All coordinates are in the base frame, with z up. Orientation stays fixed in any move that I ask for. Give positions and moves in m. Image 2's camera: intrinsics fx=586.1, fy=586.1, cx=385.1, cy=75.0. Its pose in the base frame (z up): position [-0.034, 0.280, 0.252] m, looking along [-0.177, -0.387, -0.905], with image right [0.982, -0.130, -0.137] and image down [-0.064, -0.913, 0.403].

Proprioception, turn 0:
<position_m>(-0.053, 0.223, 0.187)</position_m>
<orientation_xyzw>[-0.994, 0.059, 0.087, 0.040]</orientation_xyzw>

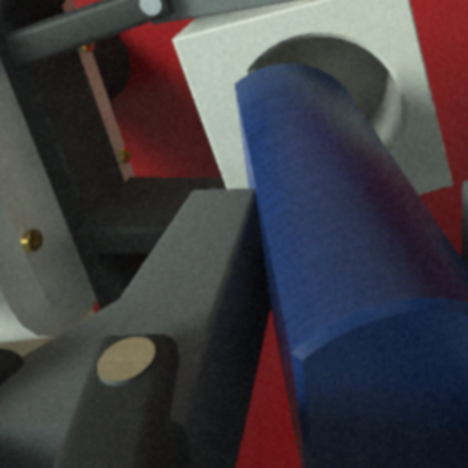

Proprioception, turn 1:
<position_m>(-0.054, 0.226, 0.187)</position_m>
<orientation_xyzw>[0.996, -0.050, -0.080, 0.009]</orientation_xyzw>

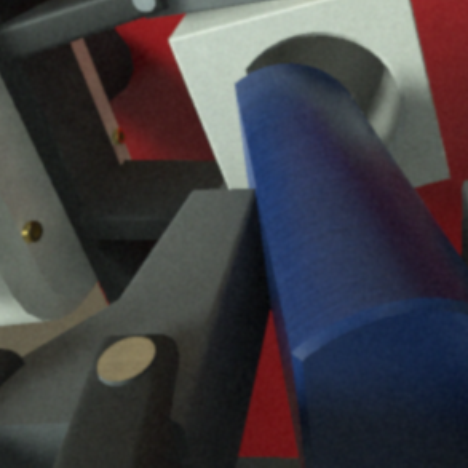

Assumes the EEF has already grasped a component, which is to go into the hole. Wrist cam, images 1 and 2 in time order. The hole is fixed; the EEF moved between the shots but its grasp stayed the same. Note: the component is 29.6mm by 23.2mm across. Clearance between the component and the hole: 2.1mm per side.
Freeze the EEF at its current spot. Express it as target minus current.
(0.000, 0.000, 0.000)
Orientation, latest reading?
[0.996, -0.050, -0.080, 0.009]
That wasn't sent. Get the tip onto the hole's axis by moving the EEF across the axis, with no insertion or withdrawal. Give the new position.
(-0.047, 0.226, 0.185)
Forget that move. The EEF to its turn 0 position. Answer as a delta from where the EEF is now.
(0.001, -0.003, 0.000)
